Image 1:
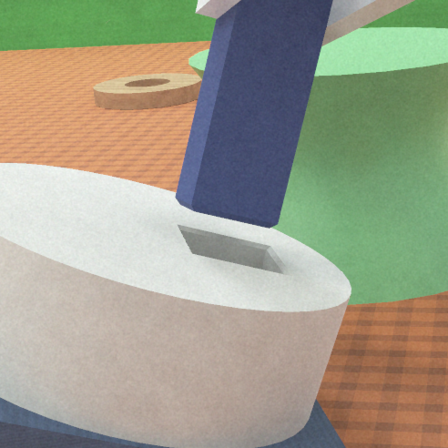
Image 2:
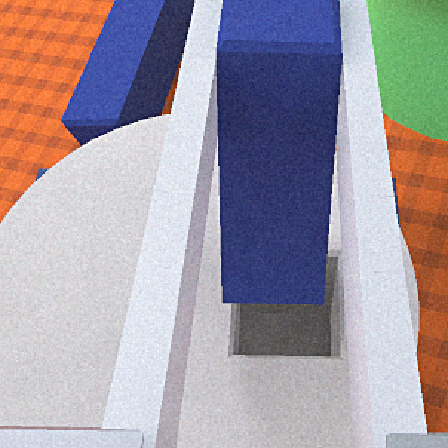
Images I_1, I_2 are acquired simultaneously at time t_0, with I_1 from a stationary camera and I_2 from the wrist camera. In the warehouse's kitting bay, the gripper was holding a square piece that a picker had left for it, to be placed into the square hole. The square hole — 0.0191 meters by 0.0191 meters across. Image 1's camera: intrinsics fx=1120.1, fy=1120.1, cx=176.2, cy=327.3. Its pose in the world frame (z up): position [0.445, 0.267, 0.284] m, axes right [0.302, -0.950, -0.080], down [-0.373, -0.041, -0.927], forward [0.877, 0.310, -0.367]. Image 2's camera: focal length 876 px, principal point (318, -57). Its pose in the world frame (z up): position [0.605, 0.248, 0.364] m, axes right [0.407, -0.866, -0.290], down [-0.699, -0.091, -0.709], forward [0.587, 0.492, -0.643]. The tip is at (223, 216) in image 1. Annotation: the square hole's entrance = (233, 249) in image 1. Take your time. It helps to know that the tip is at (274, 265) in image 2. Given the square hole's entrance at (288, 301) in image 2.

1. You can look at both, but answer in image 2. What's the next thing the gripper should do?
Tilt the square piece's back end 10 degrees nearer to the camera, pivoting on its tip. Shift the square piece 2.9 mm to the right and 4.2 mm nearer to the camera. Then slide it straight in.
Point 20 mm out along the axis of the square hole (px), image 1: (261, 154)
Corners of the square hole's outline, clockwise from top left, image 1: (181, 226), (267, 246), (288, 274), (195, 253)
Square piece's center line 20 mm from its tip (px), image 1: (246, 118)
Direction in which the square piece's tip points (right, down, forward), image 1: [-0.23, 0.96, 0.15]
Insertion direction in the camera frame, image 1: [-0.26, 0.91, 0.31]
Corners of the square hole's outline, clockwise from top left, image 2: (239, 251), (338, 254), (340, 354), (233, 352)
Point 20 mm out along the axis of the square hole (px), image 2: (291, 246)
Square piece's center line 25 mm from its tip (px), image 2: (276, 169)
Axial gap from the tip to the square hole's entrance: 5.3 mm
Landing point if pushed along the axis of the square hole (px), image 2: (273, 279)
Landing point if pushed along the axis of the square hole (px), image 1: (216, 240)

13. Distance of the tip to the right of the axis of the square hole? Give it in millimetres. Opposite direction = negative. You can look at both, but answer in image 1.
-3.8

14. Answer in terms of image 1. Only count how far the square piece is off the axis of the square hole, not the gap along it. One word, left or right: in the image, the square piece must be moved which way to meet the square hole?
right
